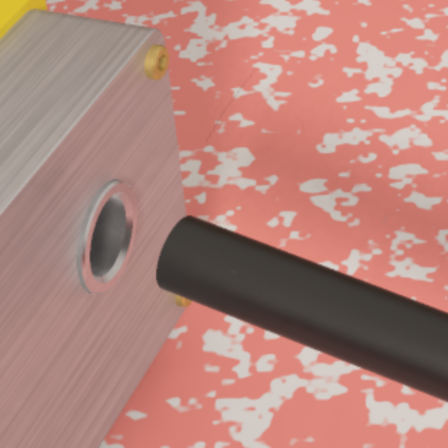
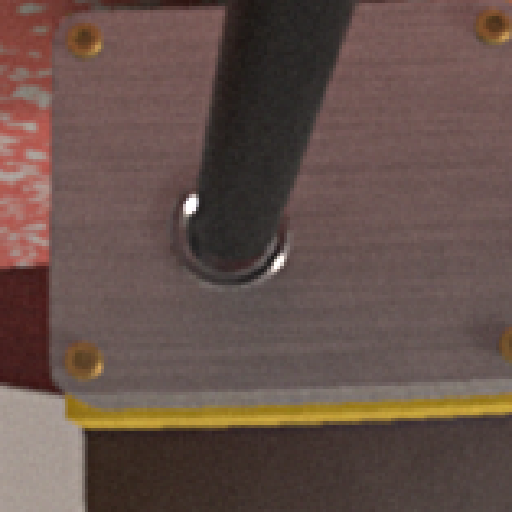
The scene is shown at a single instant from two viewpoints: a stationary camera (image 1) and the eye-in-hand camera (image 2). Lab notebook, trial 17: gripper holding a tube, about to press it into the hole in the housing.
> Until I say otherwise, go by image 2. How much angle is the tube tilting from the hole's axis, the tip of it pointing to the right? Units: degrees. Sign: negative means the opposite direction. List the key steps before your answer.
Tip at [235, 219]
50 mm back along its center line: [268, 87]
If it were straight, that would be at [211, 126]
The difference has a component of 56.0 px to the right
At about 8.8 px/mm, that's 56.0 / 8.8 = 6.4 mm
Its tail end leans asin(6.4 / 50) = 7° that way, so its tip points to the left
Answer: -7
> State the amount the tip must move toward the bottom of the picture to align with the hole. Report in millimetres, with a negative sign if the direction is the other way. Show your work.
Tip at [235, 219], hole at [228, 229]
Gap along the axis ≈ 12.8 mm
Pushed straight in, it lands at [240, 236]
Its miss has a component of 7.3 px toward the bottom of the picture
Scale that way ≈ 6.26 px/mm
Offset = 7.3 / 6.26 = 1.2 mm
Answer: -1.2
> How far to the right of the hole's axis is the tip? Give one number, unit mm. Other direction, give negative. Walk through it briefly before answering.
Tip at [235, 219], hole at [228, 229]
Gap along the axis ≈ 12.8 mm
Pushed straight in, it lands at [240, 236]
Its miss has a component of 11.5 px to the right
Scale that way ≈ 6.44 px/mm
Offset = 11.5 / 6.44 = 1.8 mm
Answer: +1.8
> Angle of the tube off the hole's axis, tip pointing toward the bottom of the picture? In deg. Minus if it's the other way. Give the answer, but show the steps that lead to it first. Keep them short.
Tip at [235, 219]
50 mm back along its center line: [268, 87]
If it were straight, that would be at [211, 126]
The difference has a component of 41.3 px toward the top of the picture
At about 8.4 px/mm, that's 41.3 / 8.4 = 4.9 mm
Its tail end leans asin(4.9 / 50) = 6° that way, so its tip points toward the bottom of the picture
Answer: +6
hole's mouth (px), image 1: [112, 237]
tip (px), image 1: [177, 252]
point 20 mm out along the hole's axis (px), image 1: [223, 259]
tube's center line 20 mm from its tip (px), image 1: [285, 294]
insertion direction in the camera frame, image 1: [-0.96, -0.15, 0.23]
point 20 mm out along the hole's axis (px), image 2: [220, 200]
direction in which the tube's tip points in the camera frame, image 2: [-0.17, 0.43, 0.89]
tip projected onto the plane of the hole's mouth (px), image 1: [106, 238]
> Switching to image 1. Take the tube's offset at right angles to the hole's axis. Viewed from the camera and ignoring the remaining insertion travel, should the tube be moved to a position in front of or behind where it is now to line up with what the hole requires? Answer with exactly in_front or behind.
behind
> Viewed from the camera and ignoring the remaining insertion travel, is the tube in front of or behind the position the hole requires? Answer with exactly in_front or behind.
in_front
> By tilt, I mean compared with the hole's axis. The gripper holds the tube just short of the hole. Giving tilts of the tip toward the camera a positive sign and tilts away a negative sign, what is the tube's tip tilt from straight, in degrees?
-2°
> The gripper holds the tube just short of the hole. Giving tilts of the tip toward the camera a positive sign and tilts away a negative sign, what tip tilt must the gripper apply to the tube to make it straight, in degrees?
+2°
